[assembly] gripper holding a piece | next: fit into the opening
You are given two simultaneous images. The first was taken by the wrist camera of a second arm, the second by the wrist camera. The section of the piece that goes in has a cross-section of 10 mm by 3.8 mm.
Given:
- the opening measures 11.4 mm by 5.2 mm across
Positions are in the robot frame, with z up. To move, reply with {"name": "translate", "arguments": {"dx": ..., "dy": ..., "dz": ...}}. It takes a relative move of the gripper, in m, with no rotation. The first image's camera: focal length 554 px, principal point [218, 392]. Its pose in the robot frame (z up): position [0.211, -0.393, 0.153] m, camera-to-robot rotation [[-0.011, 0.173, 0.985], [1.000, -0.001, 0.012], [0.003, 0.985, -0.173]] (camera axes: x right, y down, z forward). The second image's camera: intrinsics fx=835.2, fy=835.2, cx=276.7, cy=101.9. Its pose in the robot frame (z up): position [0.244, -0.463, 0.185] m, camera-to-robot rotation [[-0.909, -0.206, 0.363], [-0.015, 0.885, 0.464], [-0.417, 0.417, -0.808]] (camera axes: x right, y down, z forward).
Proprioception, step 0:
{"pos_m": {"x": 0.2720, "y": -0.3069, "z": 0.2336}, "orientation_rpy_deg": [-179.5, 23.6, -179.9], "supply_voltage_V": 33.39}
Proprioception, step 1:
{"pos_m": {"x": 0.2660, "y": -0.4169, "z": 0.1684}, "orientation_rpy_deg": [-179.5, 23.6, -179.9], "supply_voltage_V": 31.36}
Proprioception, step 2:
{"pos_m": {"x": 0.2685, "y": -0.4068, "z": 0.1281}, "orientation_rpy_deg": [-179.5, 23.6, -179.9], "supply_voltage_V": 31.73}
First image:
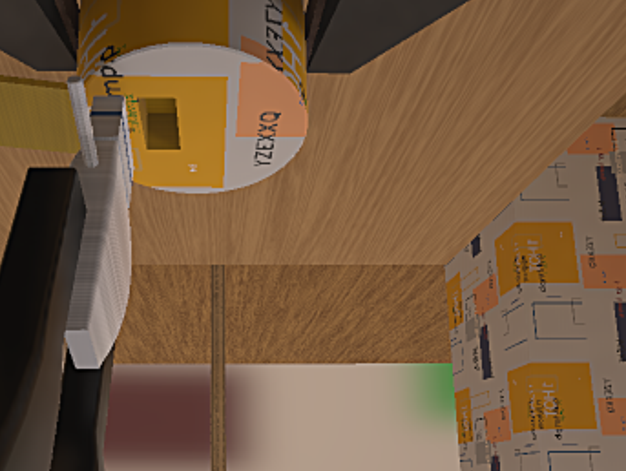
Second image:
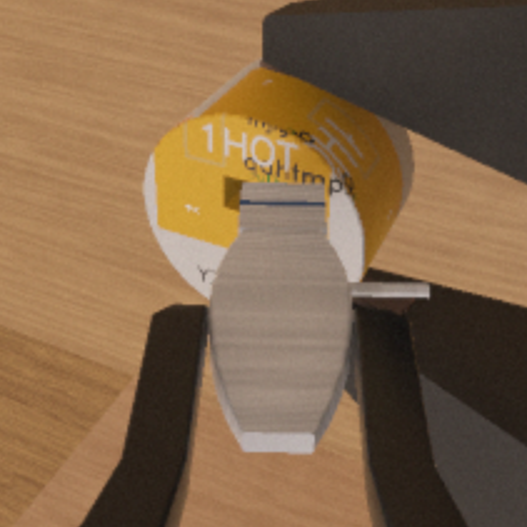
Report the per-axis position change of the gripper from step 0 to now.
{"x": -0.0035, "y": -0.0999, "z": -0.1055}

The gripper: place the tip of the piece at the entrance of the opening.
{"name": "translate", "arguments": {"dx": 0.0052, "dy": 0.0054, "dz": -0.0047}}
